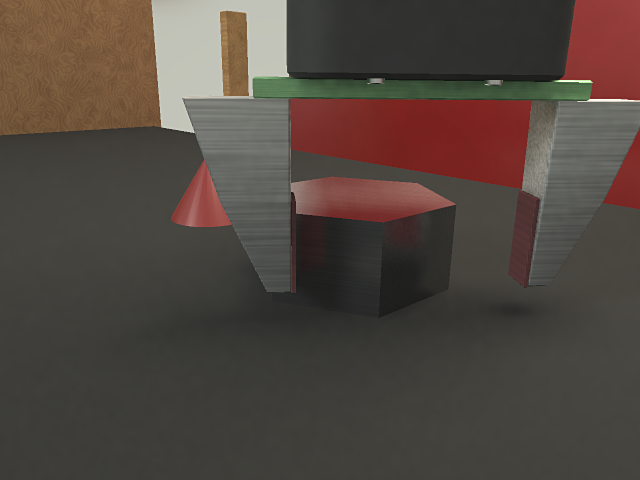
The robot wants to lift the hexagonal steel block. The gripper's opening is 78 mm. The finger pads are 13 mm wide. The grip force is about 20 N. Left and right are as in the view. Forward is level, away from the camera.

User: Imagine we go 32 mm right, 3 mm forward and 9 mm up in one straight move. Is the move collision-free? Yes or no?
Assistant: No
